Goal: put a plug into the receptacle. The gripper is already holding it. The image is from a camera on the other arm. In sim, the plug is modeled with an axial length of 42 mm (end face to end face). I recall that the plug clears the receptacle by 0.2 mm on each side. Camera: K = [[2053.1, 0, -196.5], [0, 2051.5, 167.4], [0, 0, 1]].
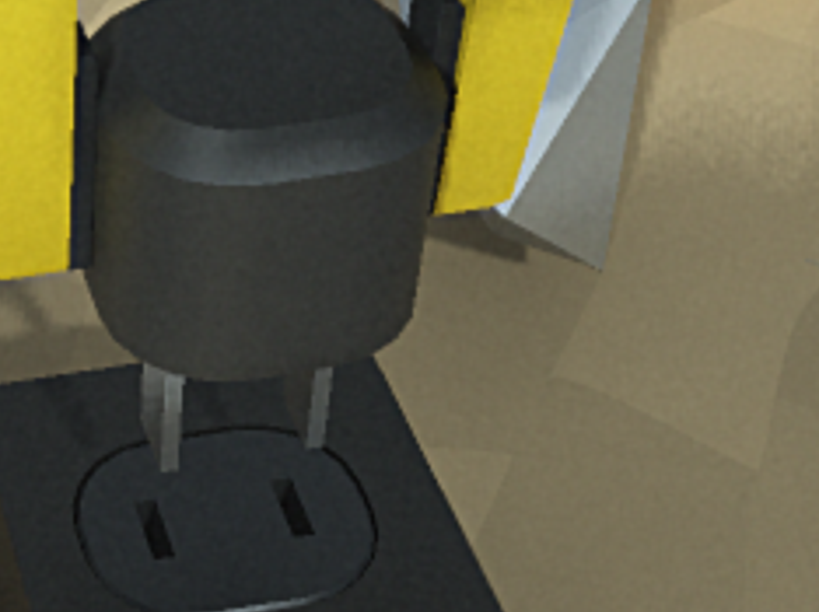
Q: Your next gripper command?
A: It's lined up and straight, so guide it straight in.
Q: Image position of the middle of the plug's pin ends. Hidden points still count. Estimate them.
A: (230, 435)
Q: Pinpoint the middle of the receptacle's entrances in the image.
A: (223, 518)
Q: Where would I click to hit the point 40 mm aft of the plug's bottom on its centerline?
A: (261, 67)
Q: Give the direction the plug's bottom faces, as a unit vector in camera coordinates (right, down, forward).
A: [0.08, 0.77, 0.64]
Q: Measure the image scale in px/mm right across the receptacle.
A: 11.4
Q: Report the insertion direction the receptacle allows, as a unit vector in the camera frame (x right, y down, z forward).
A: [0.07, 0.77, 0.64]
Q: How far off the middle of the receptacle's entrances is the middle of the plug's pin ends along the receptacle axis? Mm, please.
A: 11.0 mm
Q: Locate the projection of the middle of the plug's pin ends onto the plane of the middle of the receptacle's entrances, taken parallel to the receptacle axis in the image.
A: (223, 519)
